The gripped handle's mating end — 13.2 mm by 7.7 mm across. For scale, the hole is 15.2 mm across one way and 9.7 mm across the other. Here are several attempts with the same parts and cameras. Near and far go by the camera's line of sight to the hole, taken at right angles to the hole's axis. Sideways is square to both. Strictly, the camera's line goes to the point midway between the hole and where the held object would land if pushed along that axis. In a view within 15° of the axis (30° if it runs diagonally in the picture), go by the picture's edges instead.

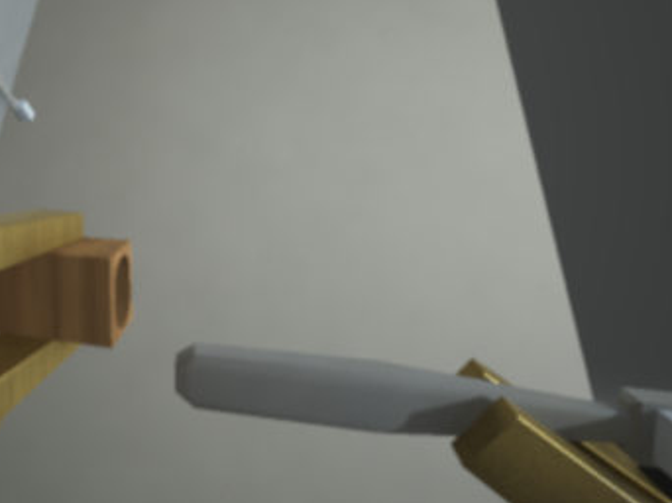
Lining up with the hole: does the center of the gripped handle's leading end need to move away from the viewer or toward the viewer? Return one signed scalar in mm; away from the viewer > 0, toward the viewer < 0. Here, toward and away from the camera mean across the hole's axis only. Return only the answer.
-9.9

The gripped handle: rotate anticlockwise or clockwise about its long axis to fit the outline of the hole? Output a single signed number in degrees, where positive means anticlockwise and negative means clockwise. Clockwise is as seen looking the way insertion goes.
0

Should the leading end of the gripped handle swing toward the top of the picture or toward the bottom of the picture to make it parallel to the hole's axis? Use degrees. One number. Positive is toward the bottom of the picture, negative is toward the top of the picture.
-2

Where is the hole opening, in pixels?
[123, 291]

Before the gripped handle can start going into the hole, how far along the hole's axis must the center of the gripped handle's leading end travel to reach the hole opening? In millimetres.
10.8 mm

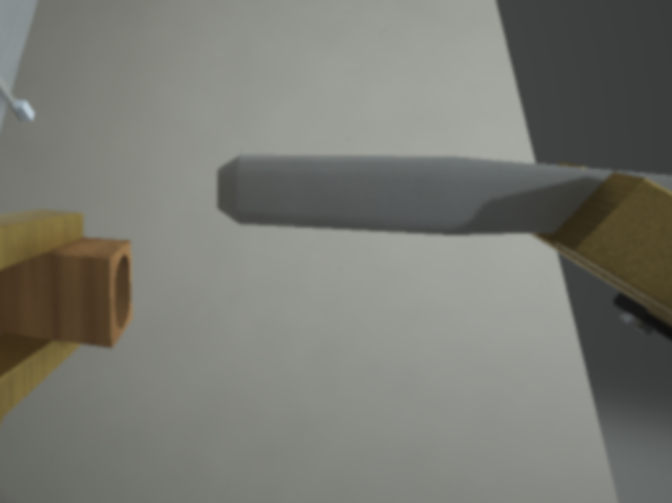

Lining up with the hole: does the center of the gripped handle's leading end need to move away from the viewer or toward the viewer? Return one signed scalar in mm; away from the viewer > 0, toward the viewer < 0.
7.2

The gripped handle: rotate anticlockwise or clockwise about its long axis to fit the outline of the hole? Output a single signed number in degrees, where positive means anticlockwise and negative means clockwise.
-1

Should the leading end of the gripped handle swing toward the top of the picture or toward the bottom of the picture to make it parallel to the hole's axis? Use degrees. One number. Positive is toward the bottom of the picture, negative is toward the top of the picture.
0

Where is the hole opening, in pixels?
[123, 291]

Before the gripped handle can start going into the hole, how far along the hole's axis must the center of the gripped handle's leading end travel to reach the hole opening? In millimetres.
19.8 mm

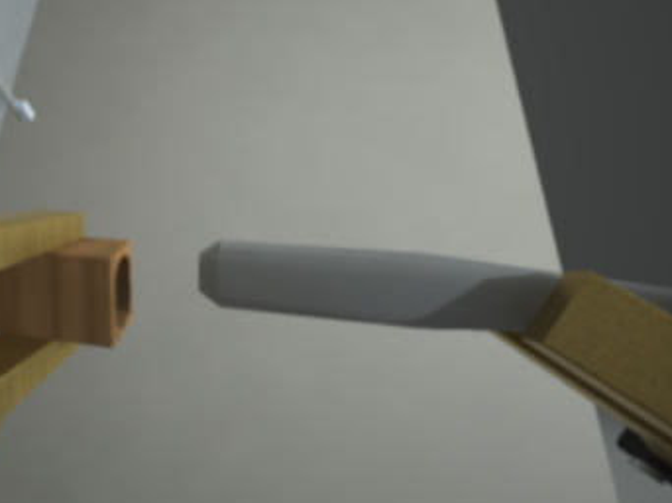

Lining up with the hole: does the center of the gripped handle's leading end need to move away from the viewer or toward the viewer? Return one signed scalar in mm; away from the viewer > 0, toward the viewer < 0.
2.2

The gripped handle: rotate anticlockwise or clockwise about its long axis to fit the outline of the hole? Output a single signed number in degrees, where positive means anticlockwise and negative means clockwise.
-1

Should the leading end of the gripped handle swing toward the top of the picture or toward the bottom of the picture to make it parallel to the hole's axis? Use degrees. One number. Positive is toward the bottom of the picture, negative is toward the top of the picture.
0

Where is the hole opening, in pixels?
[123, 291]

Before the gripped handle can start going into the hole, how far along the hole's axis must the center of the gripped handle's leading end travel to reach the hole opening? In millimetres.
16.2 mm

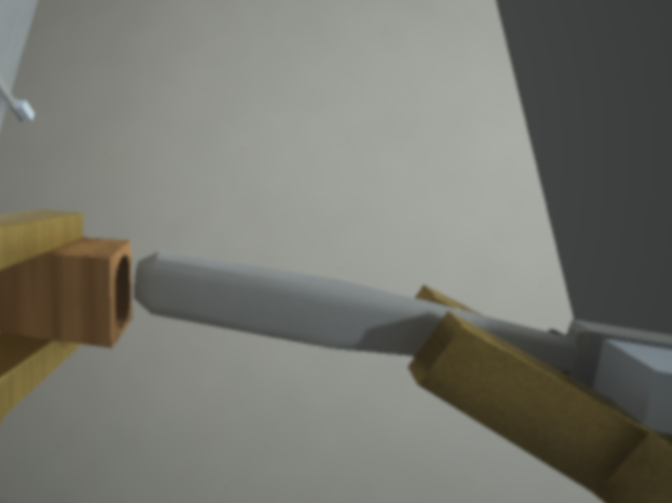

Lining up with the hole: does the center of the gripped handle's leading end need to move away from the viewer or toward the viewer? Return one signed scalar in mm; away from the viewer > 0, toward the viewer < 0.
1.2

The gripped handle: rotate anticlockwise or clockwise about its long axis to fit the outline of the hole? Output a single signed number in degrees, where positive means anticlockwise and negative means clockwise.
0

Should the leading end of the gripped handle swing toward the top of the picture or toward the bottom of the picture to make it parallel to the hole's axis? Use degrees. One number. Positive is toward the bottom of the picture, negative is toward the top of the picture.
4

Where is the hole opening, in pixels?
[123, 291]

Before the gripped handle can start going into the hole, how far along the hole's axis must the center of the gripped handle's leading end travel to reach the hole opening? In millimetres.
3.0 mm

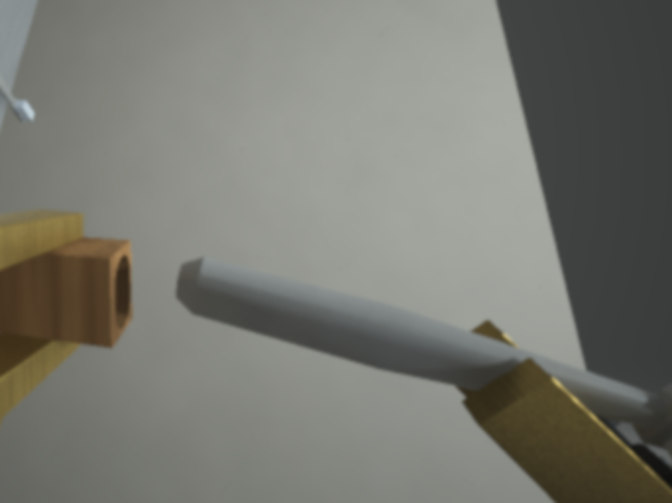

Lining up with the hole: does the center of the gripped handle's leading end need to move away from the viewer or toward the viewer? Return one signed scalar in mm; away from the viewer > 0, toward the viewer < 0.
1.2

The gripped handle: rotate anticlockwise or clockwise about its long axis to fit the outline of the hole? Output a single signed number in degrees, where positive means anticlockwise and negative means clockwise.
-26

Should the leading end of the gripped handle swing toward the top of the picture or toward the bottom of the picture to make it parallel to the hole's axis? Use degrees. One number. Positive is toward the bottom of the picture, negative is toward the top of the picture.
10

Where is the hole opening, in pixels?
[123, 291]

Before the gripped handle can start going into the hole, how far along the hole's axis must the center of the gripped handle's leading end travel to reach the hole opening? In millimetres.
11.9 mm

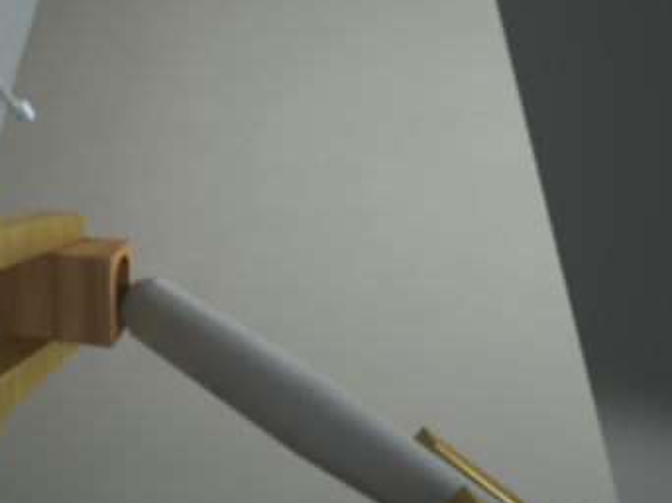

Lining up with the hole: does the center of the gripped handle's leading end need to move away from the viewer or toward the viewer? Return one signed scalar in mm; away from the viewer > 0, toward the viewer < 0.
-0.4

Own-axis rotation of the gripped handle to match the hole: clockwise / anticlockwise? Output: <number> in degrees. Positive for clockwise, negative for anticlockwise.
-11

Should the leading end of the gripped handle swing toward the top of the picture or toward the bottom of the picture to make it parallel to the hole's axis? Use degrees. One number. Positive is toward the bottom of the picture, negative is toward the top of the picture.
24

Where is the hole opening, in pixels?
[123, 291]

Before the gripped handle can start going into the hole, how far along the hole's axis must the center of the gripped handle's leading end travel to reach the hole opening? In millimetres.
1.7 mm
